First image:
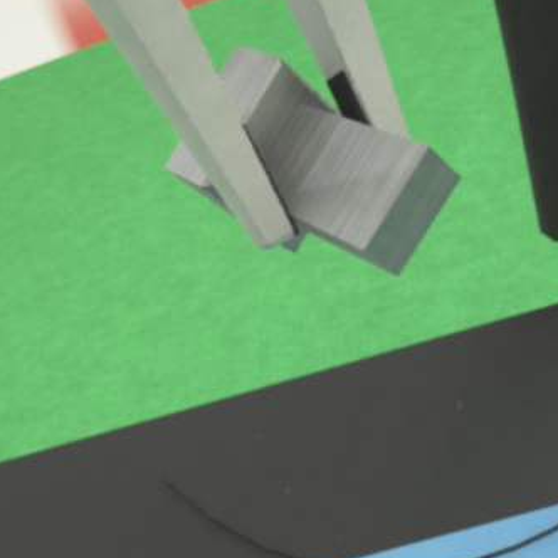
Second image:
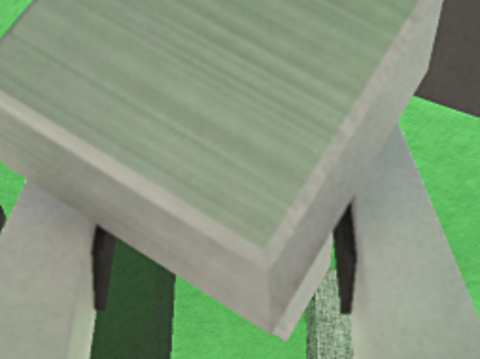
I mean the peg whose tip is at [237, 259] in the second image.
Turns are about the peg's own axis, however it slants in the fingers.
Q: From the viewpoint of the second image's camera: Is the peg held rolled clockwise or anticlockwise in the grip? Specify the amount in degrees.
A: Clockwise, 31.6 deg
